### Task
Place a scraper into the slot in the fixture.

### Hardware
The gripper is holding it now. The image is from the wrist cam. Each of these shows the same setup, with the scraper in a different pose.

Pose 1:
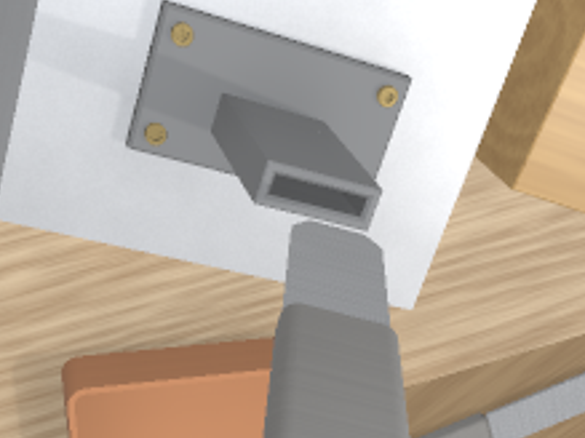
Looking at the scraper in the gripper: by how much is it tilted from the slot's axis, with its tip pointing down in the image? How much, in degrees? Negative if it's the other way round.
5
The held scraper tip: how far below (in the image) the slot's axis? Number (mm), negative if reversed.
4.0
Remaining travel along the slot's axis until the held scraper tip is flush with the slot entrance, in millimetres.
8.6 mm

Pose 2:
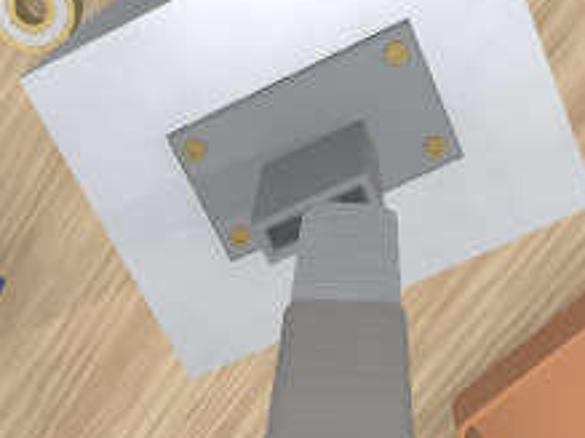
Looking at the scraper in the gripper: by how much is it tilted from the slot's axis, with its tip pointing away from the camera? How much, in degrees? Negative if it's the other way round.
-3
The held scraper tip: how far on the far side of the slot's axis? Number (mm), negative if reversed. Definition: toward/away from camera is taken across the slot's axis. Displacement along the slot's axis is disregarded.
-3.5
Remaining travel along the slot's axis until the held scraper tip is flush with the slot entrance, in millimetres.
0.3 mm

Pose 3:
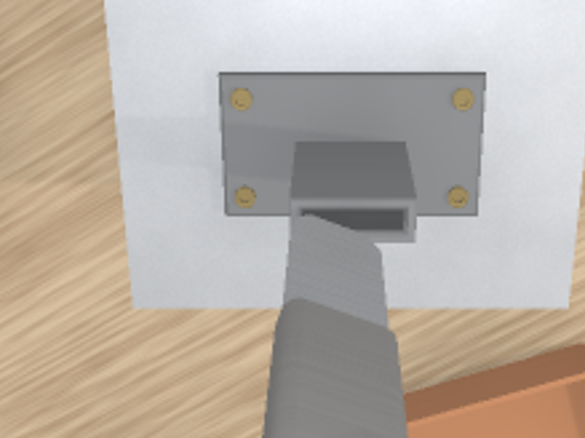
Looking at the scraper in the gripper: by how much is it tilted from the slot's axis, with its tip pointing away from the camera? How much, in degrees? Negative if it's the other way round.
0
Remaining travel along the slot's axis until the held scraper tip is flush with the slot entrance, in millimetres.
2.9 mm

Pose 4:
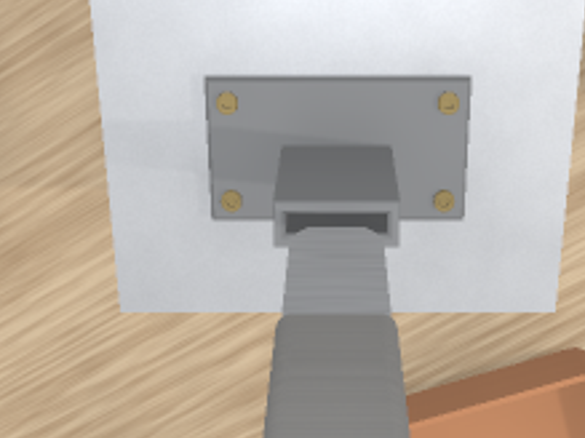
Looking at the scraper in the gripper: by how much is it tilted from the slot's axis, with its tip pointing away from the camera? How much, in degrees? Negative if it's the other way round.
0
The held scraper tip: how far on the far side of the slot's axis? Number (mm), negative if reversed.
0.0
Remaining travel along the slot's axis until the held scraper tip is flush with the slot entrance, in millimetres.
3.0 mm

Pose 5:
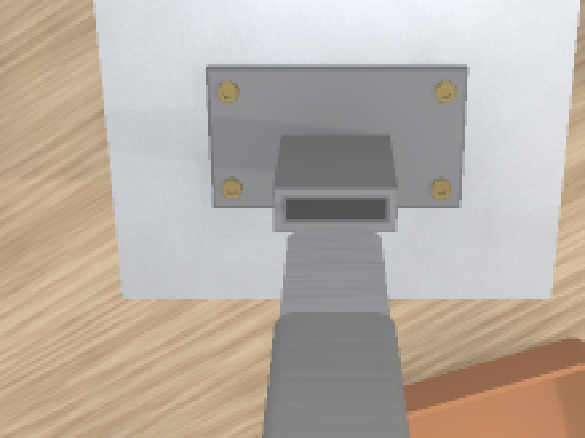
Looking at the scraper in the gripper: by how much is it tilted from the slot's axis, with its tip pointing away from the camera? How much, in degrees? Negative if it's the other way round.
0
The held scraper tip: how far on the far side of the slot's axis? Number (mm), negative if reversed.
1.1
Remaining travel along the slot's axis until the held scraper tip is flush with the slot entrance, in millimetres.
9.4 mm

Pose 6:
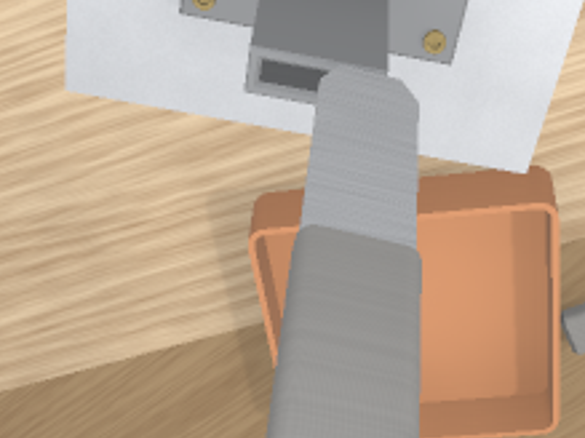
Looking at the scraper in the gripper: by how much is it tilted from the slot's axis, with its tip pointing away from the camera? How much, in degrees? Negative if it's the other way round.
-2
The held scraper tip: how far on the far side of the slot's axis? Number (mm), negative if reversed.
-3.0
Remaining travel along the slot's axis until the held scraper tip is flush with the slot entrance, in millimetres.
0.9 mm

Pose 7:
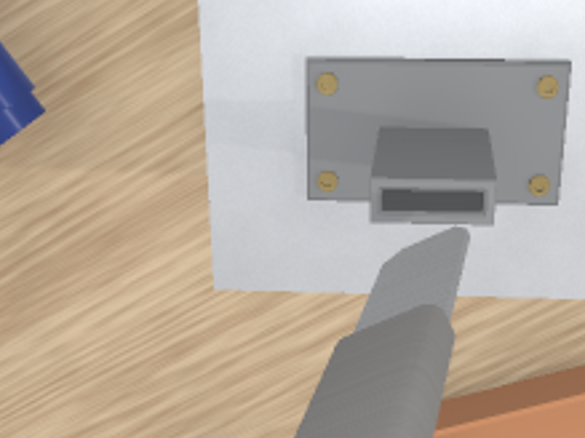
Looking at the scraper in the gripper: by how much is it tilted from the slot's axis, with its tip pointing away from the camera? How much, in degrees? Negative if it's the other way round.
1
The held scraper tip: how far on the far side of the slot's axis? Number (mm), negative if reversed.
5.4
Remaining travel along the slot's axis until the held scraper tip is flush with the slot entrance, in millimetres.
9.0 mm
